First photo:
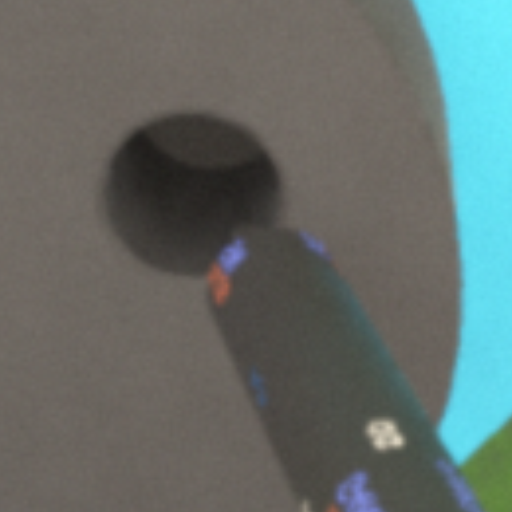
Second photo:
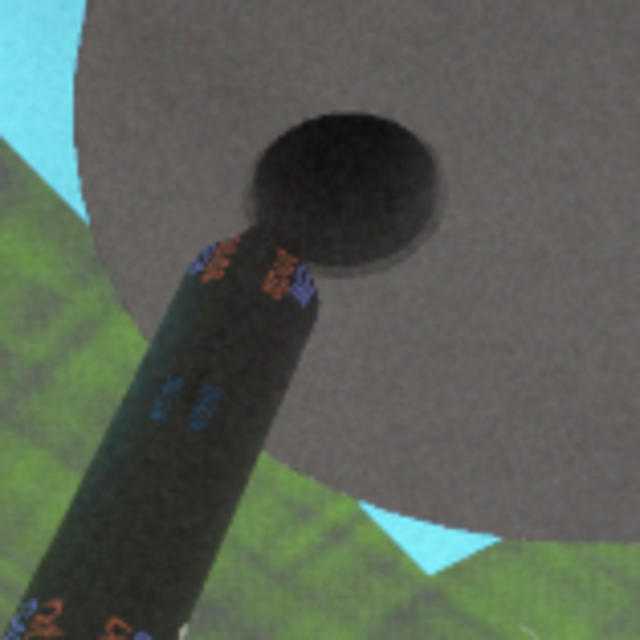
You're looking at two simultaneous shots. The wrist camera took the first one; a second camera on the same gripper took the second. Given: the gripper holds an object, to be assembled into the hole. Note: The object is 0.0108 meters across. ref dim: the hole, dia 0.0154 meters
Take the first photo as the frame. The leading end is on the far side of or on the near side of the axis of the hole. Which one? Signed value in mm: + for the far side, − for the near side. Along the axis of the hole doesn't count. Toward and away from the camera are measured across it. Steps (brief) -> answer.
The first photo: leading end at (241,229), hole at (192,199)
The second photo: leading end at (294,202), hole at (344,196)
Let g be the gap along the axis, d the offset away from the first photo's camera, and s the offset to the right in the first photo
s ≈ 4.5 mm
In the first photo it looks 1.8 mm out along the axis: 0.37 g + 0.93 d - 0.03 s = 1.8
In the second photo it looks 0.4 mm out along the axis: 0.56 g - 0.77 d - 0.3 s = 0.4
Solving: g = 3.9 mm, d = 0.5 mm
=> 0.5
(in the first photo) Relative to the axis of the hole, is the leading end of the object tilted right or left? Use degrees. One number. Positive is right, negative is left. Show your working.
Leading end at (241,229)
50 mm back along its center line: (378,487)
If it were straight, that would be at (205,505)
The difference has a component of 167.9 px right
At about 14.9 px/mm, that's 167.9 / 14.9 = 11.3 mm
Its back end leans asin(11.3 / 50) = 13° that way, so its leading end points left
=> -13
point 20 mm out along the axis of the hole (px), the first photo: (176,289)
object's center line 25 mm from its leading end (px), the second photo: (212,380)
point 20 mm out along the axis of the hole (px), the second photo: (344,342)
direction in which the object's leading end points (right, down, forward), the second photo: [0.38, -0.63, 0.67]
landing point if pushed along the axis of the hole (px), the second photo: (295,176)
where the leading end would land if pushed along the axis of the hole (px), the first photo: (243,213)
